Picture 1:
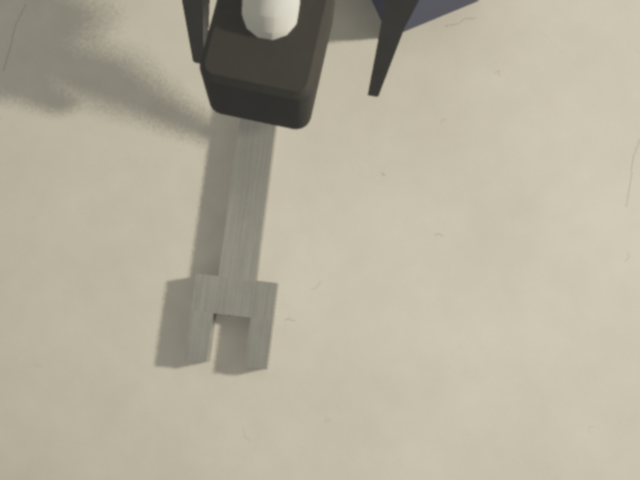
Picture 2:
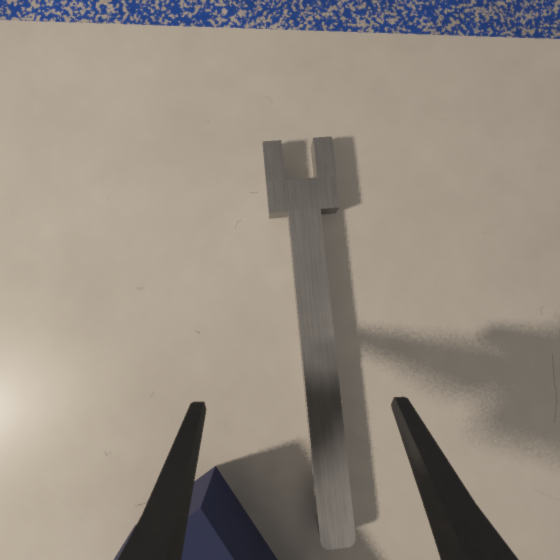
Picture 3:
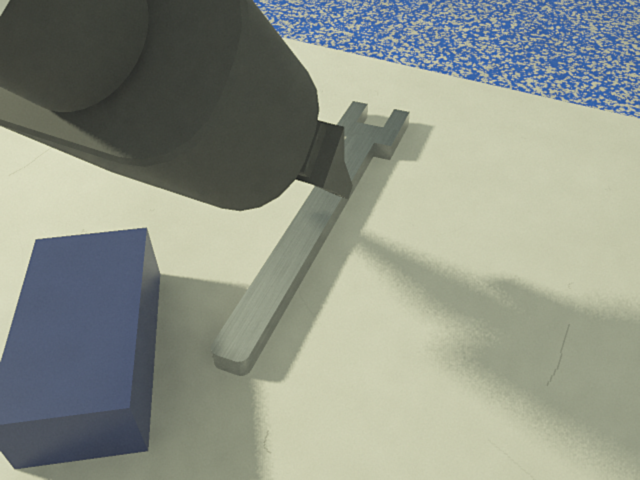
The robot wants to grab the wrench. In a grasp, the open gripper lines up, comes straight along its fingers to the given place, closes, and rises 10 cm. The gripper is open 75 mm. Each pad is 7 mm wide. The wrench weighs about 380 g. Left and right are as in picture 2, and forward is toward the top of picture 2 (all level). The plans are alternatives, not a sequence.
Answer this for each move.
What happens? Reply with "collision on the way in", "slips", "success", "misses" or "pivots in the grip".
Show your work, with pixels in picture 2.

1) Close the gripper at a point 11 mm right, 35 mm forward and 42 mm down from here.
Open fingertips: [245, 312] and [379, 310]
Their height above the table: 5 mm
Way in: clear.
The fingers overlap it by 9 mm from their tips.
Width at the pads: 18 mm
Once gripped, the pads press on it about 5° from head-on.
Weight: about 380 g
Center of mass: [313, 312]
The pads can hold that.
Answer: success

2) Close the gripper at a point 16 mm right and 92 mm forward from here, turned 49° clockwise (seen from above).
Open fingertips: [276, 117] and [394, 244]
Their height above the table: 48 mm
Way in: clear.
Between the pads: nothing. They close 45 mm short of it.
Answer: misses

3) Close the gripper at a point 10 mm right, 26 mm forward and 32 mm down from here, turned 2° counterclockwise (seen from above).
Open fingertips: [239, 332] and [383, 326]
Their height above the table: 16 mm
Way in: clear.
Between the pads: nothing. They close 4 mm short of it.
Answer: misses

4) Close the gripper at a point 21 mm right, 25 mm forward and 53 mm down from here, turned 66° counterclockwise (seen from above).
Open fingertips: [301, 388] and [349, 271]
Their height above the table: -6 mm
Way in: a finger hits the wrench at [332, 417].
Answer: collision on the way in
